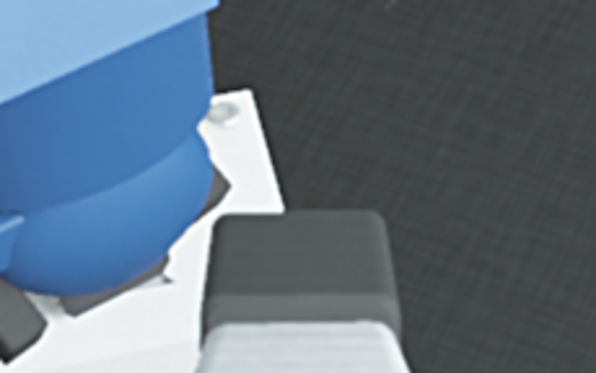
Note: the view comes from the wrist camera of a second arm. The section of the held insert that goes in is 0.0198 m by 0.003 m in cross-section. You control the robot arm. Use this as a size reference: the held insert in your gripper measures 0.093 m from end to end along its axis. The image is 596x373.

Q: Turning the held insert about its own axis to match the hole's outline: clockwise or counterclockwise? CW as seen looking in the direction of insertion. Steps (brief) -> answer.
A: Across its tip, its midline runs from [71, 313] to [159, 269]
Matched to the hole, that would run from [66, 301] to [165, 281]
So it's rolled about 20° counterclockwise
Final answer: Clockwise
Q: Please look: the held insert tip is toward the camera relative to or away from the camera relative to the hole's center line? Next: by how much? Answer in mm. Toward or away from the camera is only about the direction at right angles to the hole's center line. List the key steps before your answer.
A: Tip at [116, 291], hole at [115, 287]
Gap along the axis ≈ 3.8 mm
Pushed straight in, it lands at [118, 305]
Its miss has a component of 18.1 px toward the camera
Scale that way ≈ 4.78 px/mm
Offset = 18.1 / 4.78 = 3.8 mm
Final answer: 3.8 mm toward
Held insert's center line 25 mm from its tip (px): [96, 192]
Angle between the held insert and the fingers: 64°
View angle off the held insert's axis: 38°
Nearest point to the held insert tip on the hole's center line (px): [112, 273]
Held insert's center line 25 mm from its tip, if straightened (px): [96, 193]
